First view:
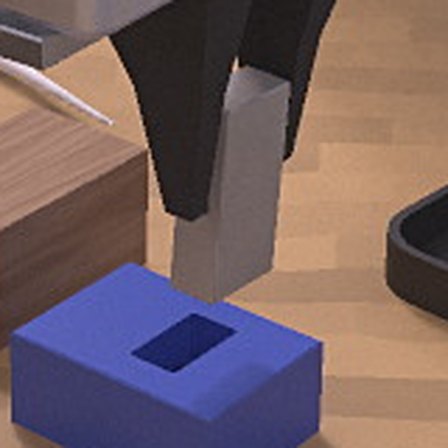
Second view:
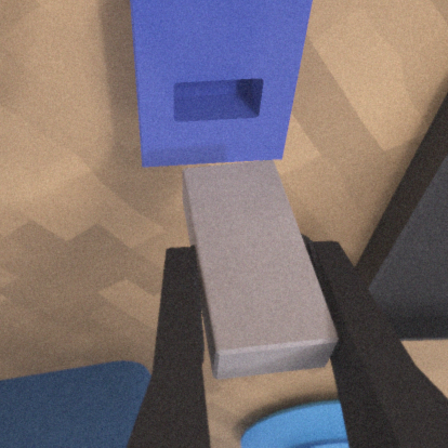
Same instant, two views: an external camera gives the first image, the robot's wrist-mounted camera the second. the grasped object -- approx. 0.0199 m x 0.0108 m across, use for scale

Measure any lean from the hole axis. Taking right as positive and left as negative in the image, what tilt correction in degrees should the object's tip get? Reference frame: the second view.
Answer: 2°

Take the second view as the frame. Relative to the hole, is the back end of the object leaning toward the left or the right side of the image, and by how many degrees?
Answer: Toward the right side, 2 degrees

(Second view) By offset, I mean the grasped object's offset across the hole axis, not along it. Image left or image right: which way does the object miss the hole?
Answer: Image left

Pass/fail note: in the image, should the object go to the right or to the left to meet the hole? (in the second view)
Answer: To the right

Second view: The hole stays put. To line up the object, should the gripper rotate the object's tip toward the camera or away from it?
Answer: Rotate the tip 2° away from the camera.

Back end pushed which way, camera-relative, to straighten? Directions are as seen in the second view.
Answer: Toward the camera.

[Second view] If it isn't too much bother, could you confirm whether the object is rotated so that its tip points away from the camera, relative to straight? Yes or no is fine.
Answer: No

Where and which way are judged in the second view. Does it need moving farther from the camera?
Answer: No.

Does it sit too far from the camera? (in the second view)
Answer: Yes.

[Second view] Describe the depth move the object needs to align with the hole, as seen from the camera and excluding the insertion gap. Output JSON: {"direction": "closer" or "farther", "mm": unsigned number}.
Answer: {"direction": "closer", "mm": 8}
